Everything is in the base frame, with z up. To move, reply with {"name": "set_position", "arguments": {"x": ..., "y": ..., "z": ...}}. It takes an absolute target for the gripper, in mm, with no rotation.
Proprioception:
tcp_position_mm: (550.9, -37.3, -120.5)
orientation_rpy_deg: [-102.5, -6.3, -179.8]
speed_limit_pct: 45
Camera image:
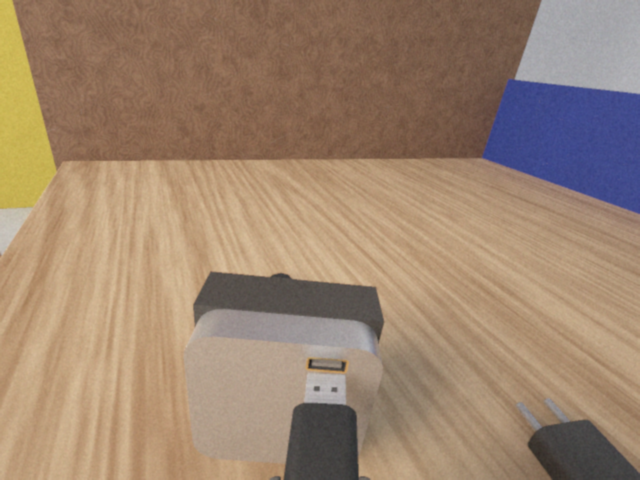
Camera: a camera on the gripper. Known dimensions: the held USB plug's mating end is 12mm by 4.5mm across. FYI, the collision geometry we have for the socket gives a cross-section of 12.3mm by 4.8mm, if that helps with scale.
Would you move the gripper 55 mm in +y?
{"name": "set_position", "arguments": {"x": 550.9, "y": 17.7, "z": -120.5}}
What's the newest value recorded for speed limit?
45%
